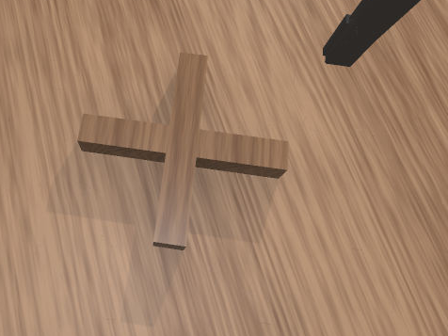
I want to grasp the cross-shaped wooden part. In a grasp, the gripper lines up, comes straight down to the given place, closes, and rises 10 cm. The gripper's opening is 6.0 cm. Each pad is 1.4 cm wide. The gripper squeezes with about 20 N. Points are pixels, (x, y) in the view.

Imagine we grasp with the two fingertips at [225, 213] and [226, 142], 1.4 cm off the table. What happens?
A finger hits the cross-shaped wooden part on the way in.
